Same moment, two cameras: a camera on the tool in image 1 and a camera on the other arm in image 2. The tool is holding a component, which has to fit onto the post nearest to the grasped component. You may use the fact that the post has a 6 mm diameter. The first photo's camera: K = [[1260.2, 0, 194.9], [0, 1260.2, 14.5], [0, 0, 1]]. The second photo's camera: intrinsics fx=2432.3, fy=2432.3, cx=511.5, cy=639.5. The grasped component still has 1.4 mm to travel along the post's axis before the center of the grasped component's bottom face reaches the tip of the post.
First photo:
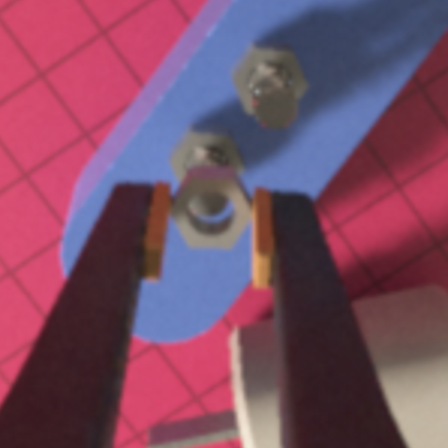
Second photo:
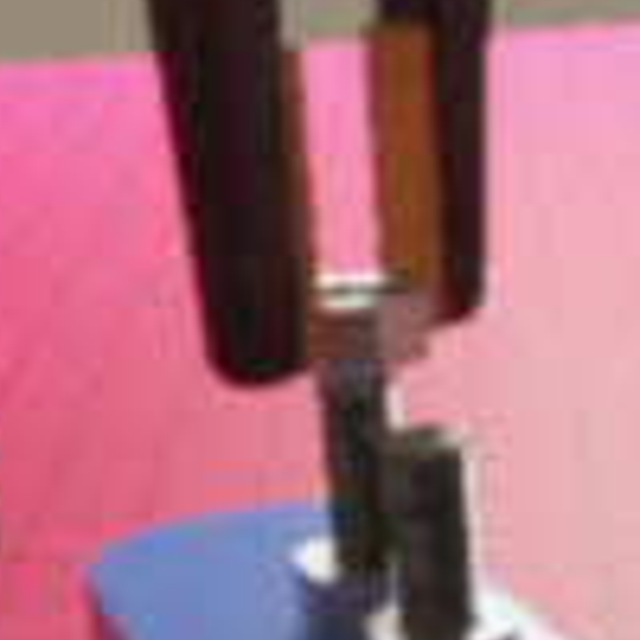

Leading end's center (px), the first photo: (212, 199)
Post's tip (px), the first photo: (208, 198)
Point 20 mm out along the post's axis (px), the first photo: (211, 258)
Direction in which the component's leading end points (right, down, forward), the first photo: [0.03, -0.23, 0.97]
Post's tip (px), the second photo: (353, 379)
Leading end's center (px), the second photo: (352, 362)
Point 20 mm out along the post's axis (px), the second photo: (328, 91)
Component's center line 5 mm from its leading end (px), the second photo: (347, 291)
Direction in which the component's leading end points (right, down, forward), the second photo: [0.05, 0.94, 0.33]
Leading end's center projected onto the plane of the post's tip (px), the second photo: (353, 381)
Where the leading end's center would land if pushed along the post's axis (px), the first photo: (211, 195)
